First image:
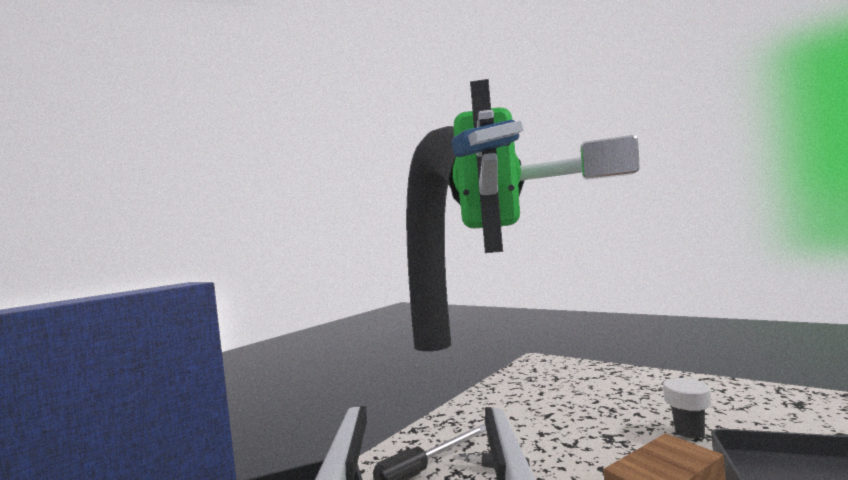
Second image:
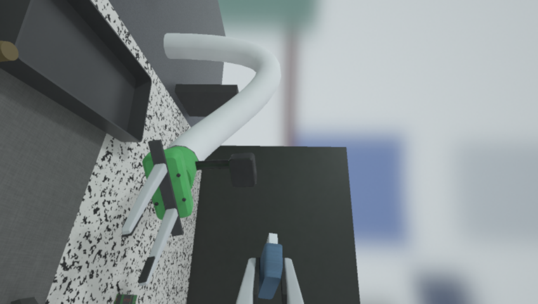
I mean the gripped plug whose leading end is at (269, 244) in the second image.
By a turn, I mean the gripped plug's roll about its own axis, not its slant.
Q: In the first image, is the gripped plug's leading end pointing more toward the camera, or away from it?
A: Toward
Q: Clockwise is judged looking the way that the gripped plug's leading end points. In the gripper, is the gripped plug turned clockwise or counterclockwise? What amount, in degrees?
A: 11 degrees clockwise
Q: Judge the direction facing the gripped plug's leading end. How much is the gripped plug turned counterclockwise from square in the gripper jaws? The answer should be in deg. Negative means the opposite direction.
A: +11
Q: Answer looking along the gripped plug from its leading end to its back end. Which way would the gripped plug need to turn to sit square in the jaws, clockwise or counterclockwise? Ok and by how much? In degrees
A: 11 degrees clockwise
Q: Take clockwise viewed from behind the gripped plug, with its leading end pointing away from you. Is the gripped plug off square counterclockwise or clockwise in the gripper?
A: Clockwise
